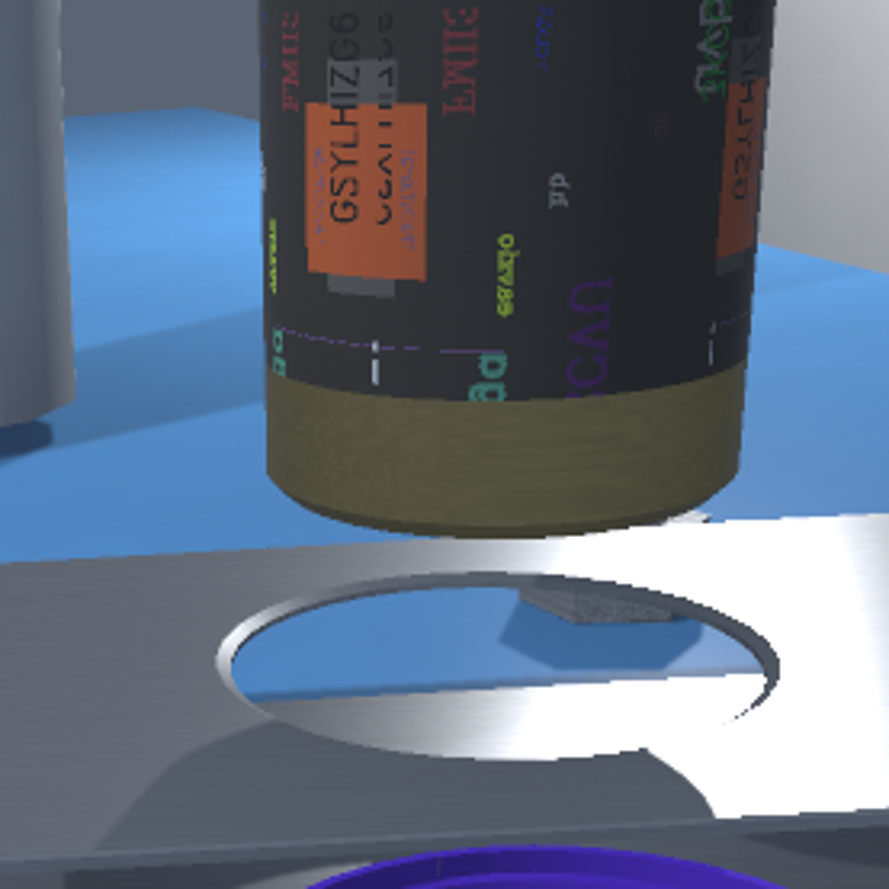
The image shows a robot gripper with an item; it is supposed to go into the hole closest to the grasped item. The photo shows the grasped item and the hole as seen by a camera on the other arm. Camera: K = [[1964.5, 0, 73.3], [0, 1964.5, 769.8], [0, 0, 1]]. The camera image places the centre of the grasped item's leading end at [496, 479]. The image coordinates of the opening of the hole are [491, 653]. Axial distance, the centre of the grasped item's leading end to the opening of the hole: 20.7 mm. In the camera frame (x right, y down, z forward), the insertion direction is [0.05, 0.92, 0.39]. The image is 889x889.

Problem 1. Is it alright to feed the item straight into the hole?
Yes. It's lined up and straight, so push it straight in.
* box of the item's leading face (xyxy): [284, 430, 716, 539]
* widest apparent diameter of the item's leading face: 432 px
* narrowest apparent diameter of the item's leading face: 109 px
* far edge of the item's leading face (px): [497, 430]
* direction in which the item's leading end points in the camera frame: [0.05, 0.92, 0.39]
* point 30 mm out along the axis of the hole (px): [498, 397]
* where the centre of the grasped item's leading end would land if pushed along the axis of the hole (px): [491, 653]
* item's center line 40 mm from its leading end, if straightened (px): [507, 104]
